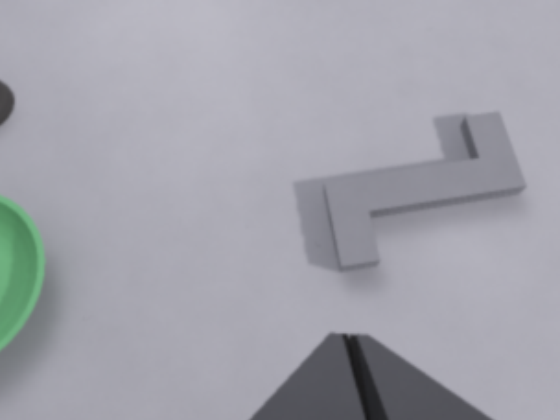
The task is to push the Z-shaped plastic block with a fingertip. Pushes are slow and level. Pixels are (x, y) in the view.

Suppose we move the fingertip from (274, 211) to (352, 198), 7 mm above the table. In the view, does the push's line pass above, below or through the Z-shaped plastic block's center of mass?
Through it

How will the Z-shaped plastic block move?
It slides along with almost no turn.
